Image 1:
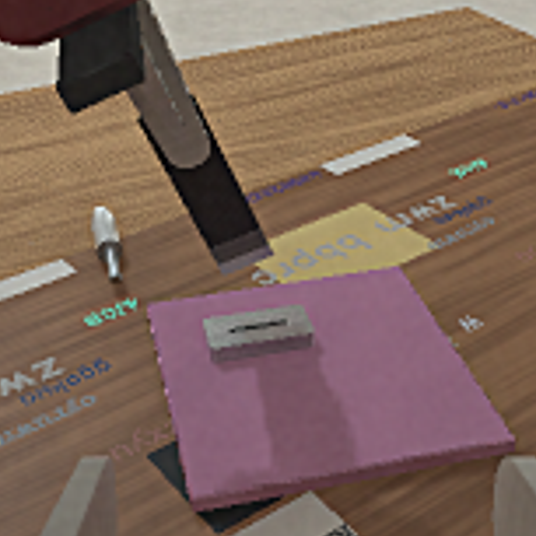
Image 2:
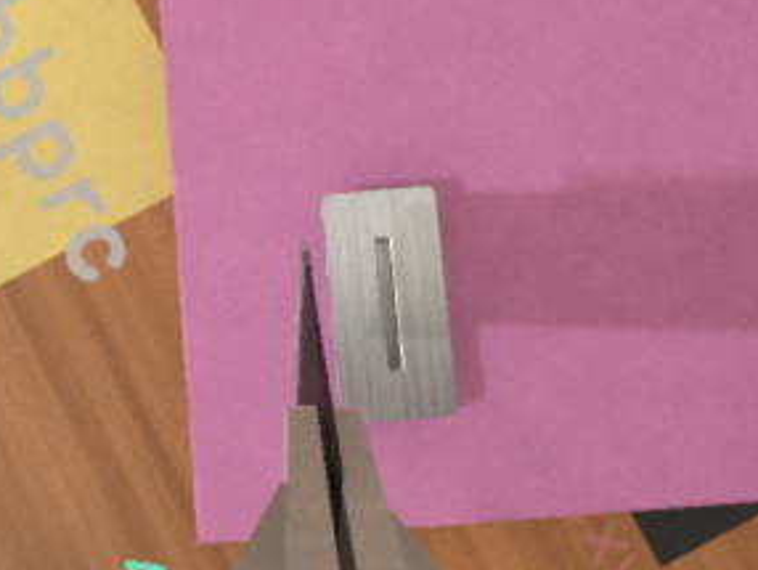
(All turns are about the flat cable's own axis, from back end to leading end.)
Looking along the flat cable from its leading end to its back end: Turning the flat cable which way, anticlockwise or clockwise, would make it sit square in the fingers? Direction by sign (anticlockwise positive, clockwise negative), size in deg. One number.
-2

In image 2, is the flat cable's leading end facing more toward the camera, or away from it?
Away

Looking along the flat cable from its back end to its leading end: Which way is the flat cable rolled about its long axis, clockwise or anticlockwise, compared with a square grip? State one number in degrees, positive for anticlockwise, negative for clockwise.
-2
